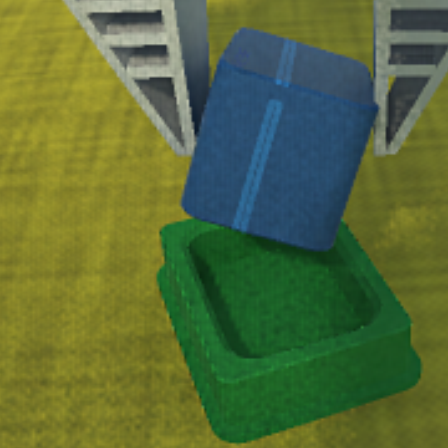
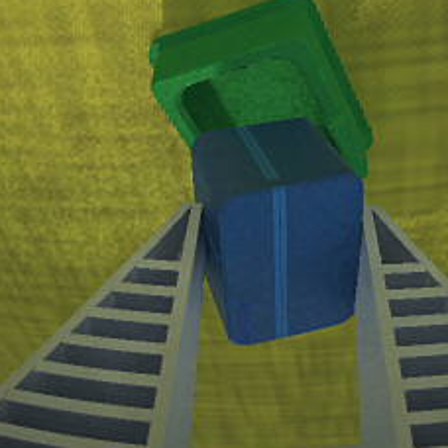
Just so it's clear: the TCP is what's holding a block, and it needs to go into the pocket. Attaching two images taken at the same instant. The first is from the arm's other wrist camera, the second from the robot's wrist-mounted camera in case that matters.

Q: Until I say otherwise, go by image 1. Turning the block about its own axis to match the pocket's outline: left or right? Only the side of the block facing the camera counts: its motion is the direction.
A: Right
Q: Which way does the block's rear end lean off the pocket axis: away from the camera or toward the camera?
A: Away
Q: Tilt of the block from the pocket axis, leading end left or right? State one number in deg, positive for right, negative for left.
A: -20
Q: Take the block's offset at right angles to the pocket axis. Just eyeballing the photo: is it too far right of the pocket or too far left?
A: It's too far left.
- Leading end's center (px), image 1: (261, 196)
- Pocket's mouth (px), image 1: (275, 272)
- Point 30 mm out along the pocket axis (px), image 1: (264, 110)
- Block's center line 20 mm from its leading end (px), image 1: (300, 70)
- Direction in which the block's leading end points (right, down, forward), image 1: [-0.33, 0.89, 0.31]
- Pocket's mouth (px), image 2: (264, 136)
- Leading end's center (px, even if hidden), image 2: (255, 198)
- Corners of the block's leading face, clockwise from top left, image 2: (191, 134), (311, 116), (311, 251), (203, 271)
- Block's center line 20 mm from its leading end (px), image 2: (292, 263)
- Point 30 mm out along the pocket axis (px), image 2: (260, 259)
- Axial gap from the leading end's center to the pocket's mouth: 15.6 mm
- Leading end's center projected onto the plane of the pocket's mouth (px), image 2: (258, 139)
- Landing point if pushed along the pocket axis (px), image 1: (268, 275)
